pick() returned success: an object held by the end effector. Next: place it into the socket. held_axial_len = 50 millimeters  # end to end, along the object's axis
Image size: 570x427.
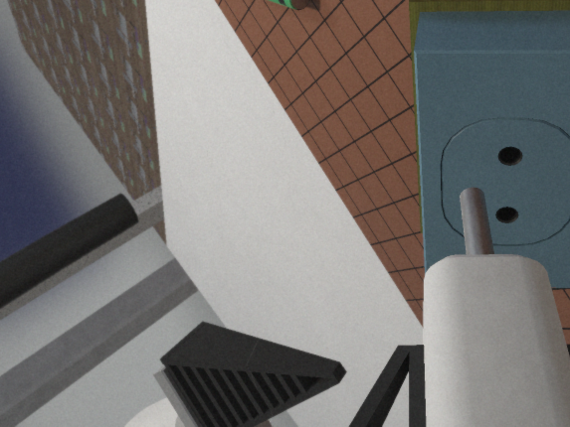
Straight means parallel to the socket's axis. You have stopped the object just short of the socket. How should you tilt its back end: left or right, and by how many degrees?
Left, 5°
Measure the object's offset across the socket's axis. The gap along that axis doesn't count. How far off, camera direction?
15.8 mm too close to the camera.
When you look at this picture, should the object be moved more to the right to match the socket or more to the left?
right
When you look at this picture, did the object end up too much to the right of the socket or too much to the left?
left
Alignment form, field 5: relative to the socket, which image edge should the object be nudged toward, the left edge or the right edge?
Right edge
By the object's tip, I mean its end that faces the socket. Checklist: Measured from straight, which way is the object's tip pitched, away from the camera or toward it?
The tip is pitched 2° toward the camera.
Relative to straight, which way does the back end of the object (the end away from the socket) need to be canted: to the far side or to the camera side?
Camera side
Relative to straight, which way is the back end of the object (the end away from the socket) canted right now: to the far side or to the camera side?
Far side
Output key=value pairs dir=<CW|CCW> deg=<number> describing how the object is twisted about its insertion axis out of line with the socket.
dir=CW deg=3
